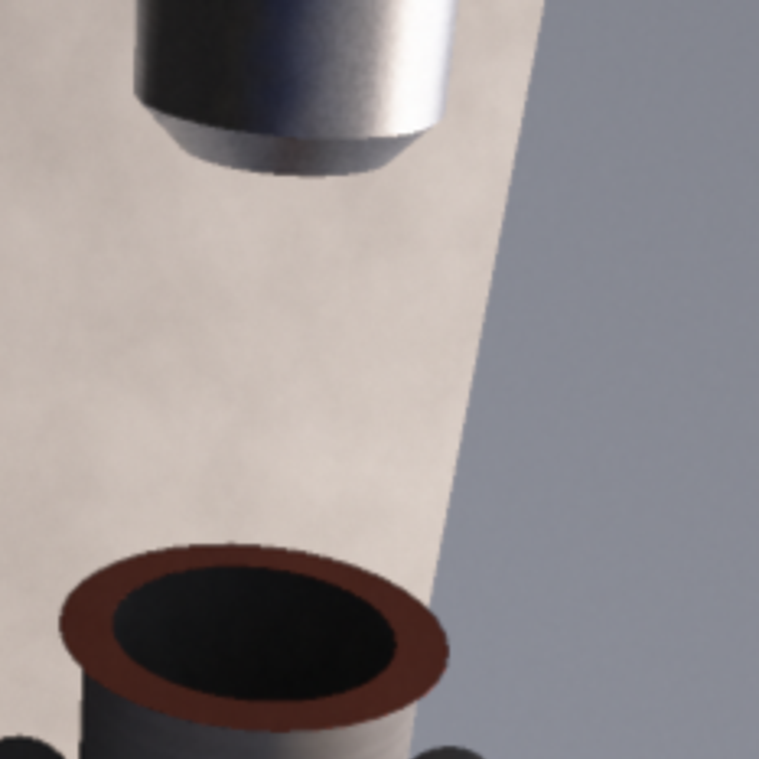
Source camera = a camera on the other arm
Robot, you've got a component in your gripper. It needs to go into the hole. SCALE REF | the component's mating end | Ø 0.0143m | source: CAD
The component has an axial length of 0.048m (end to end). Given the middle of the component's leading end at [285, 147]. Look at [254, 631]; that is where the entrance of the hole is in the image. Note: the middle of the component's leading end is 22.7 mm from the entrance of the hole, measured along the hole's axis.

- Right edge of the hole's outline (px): [396, 644]
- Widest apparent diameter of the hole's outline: 285 px
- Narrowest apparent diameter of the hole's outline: 135 px
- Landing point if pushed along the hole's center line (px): [244, 592]
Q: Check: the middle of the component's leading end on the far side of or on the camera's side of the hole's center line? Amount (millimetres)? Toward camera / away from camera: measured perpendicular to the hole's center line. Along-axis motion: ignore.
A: Far side, 4 mm
